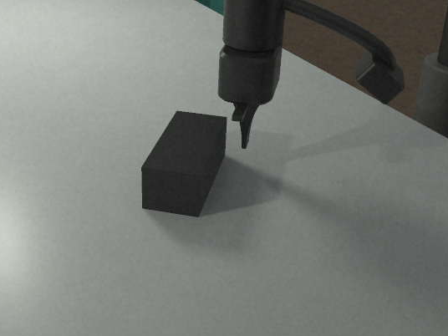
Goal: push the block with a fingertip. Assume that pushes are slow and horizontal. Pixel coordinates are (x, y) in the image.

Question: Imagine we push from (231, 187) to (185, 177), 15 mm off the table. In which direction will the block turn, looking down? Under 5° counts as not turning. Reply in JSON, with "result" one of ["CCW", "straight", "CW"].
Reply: {"result": "CW"}
